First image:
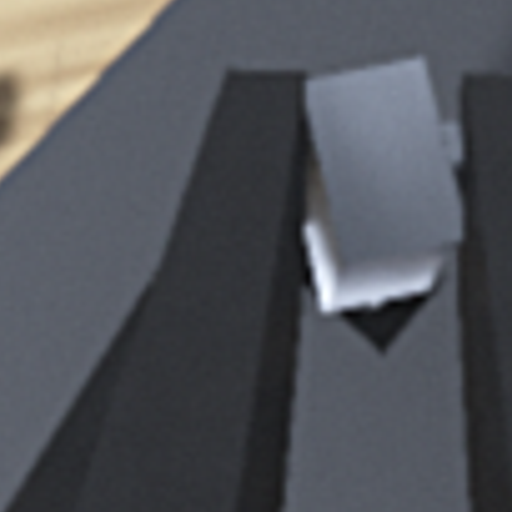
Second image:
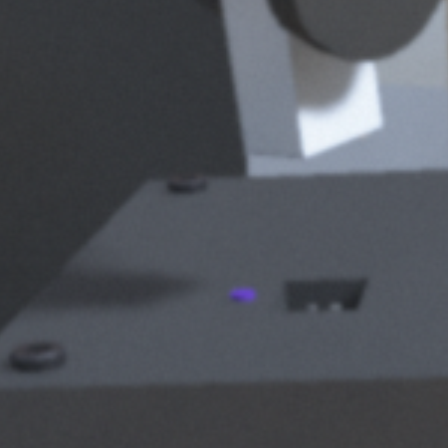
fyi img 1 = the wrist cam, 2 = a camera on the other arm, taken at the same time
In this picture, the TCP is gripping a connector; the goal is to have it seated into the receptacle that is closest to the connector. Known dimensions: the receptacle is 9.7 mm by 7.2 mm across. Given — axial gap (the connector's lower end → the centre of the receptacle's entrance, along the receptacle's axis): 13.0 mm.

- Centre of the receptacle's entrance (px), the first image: [363, 266]
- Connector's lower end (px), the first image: [359, 229]
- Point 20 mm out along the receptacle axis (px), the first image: [395, 220]
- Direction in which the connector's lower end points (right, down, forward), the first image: [-0.09, 0.42, 0.90]
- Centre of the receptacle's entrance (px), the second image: [319, 295]
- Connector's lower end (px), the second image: [314, 142]
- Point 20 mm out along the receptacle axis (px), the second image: [303, 52]
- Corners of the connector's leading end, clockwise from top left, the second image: [246, 154], [322, 125], [381, 129], [305, 160]
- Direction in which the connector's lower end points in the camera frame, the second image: [0.14, 0.94, 0.30]
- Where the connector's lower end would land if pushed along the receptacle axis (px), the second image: [325, 299]
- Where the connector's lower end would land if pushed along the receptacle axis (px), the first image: [341, 258]
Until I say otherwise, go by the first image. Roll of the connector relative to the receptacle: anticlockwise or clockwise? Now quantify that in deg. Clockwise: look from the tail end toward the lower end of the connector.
36 deg clockwise
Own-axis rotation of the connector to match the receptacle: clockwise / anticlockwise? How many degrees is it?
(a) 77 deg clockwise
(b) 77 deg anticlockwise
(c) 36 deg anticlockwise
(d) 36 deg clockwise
c
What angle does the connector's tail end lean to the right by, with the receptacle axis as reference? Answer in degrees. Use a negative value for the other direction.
0
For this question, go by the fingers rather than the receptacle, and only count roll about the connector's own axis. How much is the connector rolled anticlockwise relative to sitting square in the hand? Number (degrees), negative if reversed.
15
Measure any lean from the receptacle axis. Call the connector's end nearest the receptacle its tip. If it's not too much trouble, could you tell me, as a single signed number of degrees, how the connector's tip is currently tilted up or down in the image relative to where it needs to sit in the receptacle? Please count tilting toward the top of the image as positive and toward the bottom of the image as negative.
-5°
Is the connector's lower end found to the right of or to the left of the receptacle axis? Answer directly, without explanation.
Left
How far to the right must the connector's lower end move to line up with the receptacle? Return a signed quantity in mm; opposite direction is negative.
2
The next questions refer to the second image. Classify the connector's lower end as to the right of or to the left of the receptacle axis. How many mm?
0 mm
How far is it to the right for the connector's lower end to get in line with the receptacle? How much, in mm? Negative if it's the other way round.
0
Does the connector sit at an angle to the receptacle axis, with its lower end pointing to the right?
Yes
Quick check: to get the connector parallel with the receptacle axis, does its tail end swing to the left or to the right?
Right
